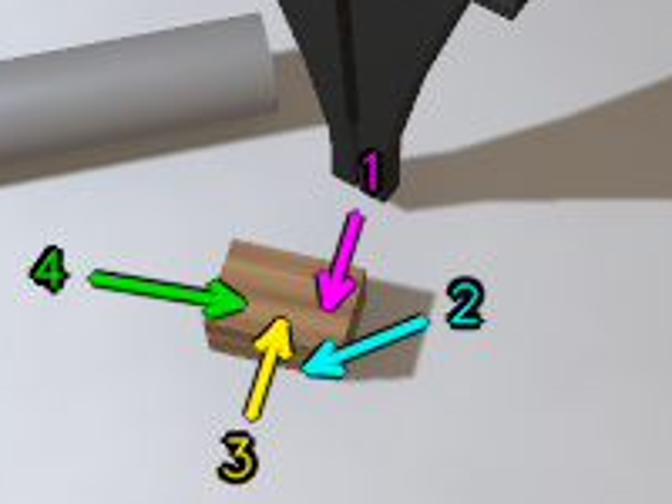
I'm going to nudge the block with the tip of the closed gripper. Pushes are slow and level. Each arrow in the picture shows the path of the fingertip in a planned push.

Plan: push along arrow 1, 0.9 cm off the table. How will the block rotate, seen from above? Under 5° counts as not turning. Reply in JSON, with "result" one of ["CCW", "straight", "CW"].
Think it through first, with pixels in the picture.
The push goes from (355, 216) to (328, 304).
In the picture, it goes mostly down.
The center of mass is at (286, 310).
The push's line passes right of the center of mass.
Pushing down, right of the center of mass, turns it clockwise.
Answer: {"result": "CW"}
